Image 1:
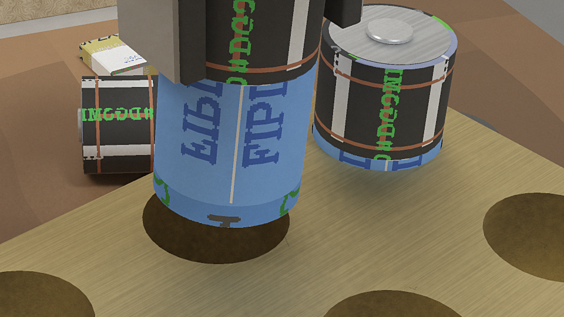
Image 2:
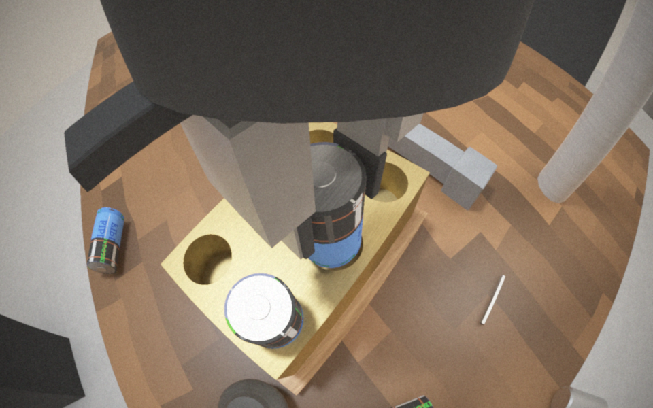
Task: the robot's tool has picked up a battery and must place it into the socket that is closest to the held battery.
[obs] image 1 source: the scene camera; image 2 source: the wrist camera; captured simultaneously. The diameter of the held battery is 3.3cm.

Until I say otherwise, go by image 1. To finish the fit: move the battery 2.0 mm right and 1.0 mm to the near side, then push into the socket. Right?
Not yet. That move goes the wrong way. Tilt the battery's tail end 2 degrees left and 2 degrees to the near side, pivoting on its tip. Shift the battery 2.0 mm left and 1.0 mm to the near side. Then guide it straight in.
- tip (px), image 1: [226, 185]
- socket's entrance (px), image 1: [216, 217]
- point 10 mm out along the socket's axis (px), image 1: [217, 181]
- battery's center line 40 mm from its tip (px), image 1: [241, 25]
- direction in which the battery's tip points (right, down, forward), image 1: [-0.11, 0.84, 0.53]
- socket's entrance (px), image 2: [334, 243]
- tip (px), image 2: [330, 239]
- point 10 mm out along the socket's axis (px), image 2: [334, 235]
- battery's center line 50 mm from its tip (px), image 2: [323, 191]
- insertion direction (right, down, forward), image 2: [0.04, 0.53, 0.85]
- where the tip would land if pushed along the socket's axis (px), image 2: [331, 245]
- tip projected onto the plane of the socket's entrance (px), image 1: [225, 215]
